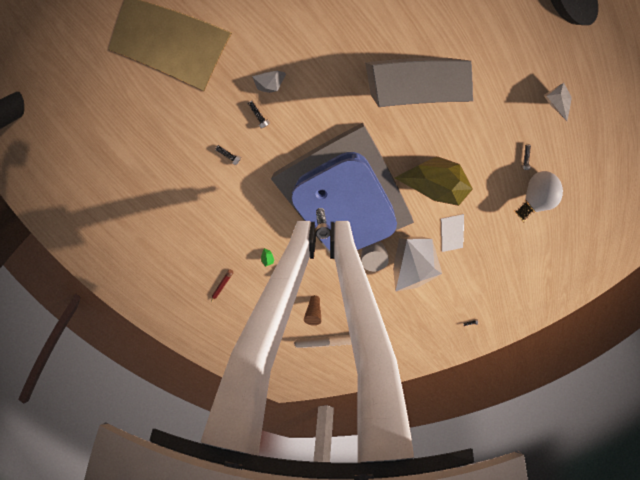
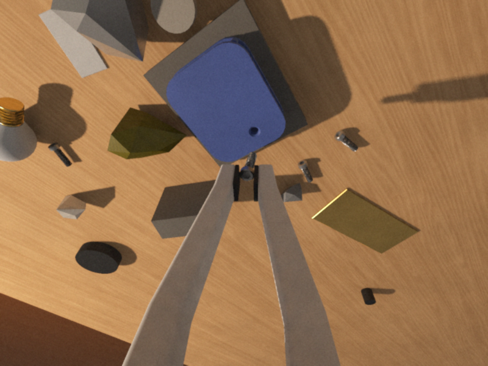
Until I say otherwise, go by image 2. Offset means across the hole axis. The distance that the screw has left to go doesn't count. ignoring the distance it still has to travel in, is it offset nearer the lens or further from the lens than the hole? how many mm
further from the lens, 2.9 mm

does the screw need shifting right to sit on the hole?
yes

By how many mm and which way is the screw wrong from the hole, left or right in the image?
1.2 mm left

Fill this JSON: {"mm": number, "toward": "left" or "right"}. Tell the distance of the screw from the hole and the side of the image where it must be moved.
{"mm": 1.2, "toward": "right"}

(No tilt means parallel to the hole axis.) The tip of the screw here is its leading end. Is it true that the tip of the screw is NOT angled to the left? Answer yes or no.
yes

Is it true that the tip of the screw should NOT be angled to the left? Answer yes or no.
no
